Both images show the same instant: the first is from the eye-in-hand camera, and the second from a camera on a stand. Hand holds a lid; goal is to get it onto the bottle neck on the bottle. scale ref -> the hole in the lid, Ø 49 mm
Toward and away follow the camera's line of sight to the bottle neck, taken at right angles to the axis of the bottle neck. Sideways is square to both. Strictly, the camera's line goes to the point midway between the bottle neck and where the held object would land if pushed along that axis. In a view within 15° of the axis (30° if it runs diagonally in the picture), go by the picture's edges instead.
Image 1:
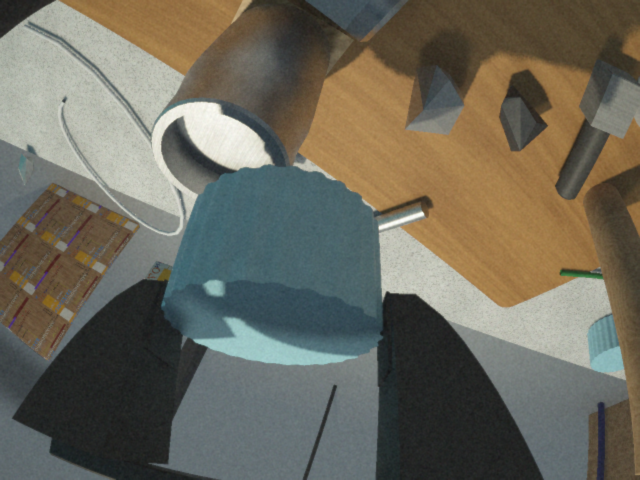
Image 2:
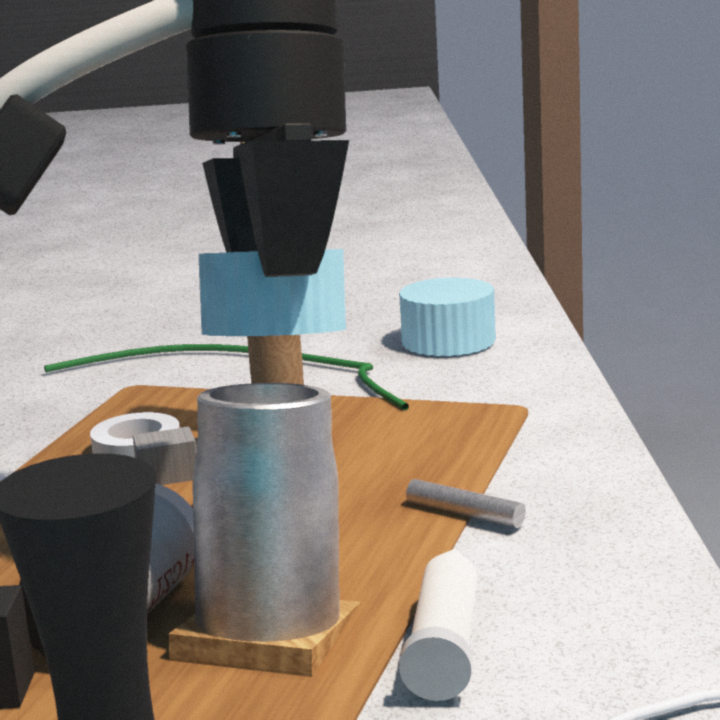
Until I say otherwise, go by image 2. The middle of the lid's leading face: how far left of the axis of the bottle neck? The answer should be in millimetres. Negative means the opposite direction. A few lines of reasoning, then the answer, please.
Leading end at (273, 331), bottle neck at (264, 393)
Gap along the axis ≈ 18.7 mm
Pushed straight on, it lands at (274, 381)
Its miss has a component of 10.7 px right
Scale that way ≈ 2.74 px/mm
Offset = 10.7 / 2.74 = 3.9 mm
Answer: -3.9
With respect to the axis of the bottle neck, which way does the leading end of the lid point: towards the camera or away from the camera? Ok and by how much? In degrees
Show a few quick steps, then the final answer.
If it were straight, the lid would be seen about 82° from end-on
It's seen about 87° from end-on
Its back end leans 87 - 82 = 5° away from the camera, so its leading end points towards the camera
Answer: 5° towards
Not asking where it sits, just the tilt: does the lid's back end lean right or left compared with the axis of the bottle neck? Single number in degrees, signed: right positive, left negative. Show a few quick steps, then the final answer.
Leading end at (273, 331)
10 mm back along its center line: (272, 304)
If it were straight, that would be at (273, 304)
The difference has a component of 0.6 px left
At about 2.7 px/mm, that's 0.6 / 2.7 = 0.2 mm
Its back end leans asin(0.2 / 10) = 1° that way, so its leading end points right
Answer: -1
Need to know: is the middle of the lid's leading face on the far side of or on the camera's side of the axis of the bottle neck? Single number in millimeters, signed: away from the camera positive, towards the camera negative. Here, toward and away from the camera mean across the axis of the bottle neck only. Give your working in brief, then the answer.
Image 2: leading end at (273, 331), bottle neck at (264, 393)
Image 1: leading end at (284, 235), bottle neck at (216, 163)
Let g be the gap along the axis, d the offset away from image 2's camera, and s the offset to the right in image 2
s ≈ 3.9 mm
In image 2 it looks 23.0 mm out along the axis: 0.98 g + 0.18 d = 23.0
In image 1 it looks 26.0 mm across the axis (right is positive): 0.93 d + 0.37 s = 26.0
Solving: g = 18.6 mm, d = 26.4 mm
Answer: 26.4
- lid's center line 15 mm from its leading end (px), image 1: (277, 281)
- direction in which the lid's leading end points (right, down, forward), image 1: [0.06, -0.81, 0.59]
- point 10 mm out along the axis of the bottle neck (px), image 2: (263, 365)
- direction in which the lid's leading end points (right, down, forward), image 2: [0.03, 1.00, 0.07]
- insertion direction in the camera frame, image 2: [0.01, 0.99, 0.15]
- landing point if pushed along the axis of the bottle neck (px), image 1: (296, 188)
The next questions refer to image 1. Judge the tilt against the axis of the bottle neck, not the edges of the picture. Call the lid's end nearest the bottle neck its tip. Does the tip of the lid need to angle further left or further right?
Further right
